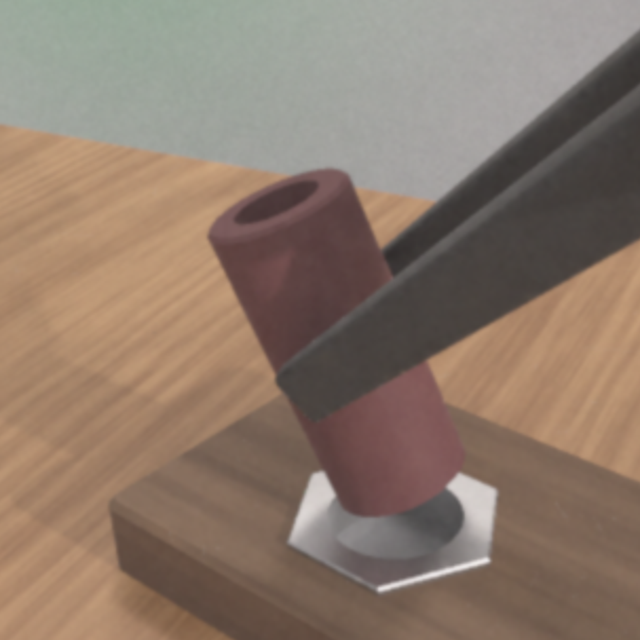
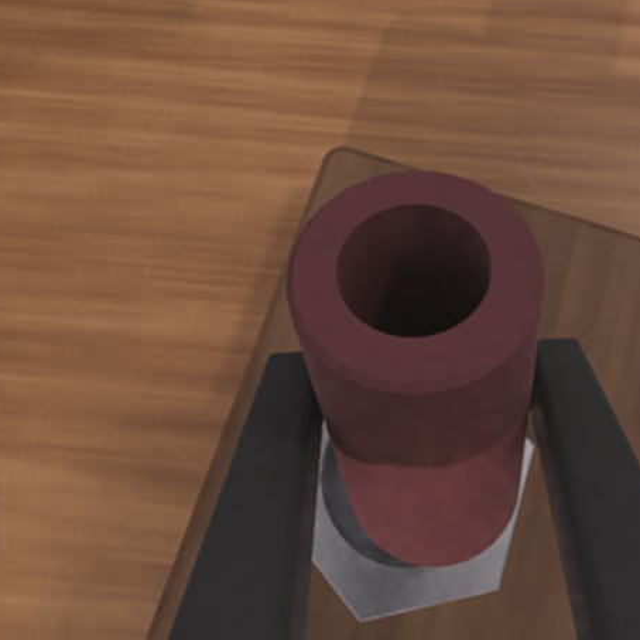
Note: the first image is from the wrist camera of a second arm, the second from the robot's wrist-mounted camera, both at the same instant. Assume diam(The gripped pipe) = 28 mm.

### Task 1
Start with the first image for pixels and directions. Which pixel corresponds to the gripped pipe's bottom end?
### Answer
(401, 473)
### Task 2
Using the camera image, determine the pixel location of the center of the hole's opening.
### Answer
(395, 514)
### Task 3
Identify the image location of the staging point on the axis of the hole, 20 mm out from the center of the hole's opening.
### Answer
(395, 433)
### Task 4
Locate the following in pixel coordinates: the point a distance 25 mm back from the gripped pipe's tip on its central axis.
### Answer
(354, 372)
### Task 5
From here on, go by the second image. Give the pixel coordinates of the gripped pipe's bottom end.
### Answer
(432, 473)
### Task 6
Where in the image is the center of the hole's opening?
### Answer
(403, 475)
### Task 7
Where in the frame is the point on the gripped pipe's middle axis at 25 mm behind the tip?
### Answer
(426, 409)
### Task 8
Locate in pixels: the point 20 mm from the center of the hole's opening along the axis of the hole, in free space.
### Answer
(405, 479)
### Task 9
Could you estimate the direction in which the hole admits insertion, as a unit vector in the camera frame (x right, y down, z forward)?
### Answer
[0.01, 0.34, 0.94]
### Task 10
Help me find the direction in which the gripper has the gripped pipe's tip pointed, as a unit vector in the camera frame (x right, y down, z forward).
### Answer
[0.08, 0.66, 0.75]
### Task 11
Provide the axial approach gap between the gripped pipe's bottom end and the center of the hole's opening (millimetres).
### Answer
6.9
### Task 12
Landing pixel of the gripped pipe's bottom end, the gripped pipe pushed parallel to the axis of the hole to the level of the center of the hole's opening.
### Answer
(431, 472)
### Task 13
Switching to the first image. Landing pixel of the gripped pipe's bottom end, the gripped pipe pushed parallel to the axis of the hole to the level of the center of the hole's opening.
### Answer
(401, 500)
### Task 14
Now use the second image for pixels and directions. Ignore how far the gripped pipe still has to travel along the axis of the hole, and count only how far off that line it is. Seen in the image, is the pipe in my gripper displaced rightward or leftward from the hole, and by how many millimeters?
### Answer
Rightward, 4.6 mm
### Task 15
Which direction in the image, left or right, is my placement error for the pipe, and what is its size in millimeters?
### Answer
Right, 4.6 mm
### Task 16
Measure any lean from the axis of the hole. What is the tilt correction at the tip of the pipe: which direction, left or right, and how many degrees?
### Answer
Left, 4°
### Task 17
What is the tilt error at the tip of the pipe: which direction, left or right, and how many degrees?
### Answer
Right, 4°
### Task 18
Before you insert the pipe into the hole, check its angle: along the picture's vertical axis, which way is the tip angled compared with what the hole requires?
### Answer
Down
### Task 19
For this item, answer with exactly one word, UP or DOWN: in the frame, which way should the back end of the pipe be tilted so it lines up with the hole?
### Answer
DOWN
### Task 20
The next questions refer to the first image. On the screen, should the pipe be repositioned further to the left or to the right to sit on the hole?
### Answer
It should be repositioned further to the left.
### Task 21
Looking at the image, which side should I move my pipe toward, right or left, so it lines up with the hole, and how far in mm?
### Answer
Left, 1.1 mm
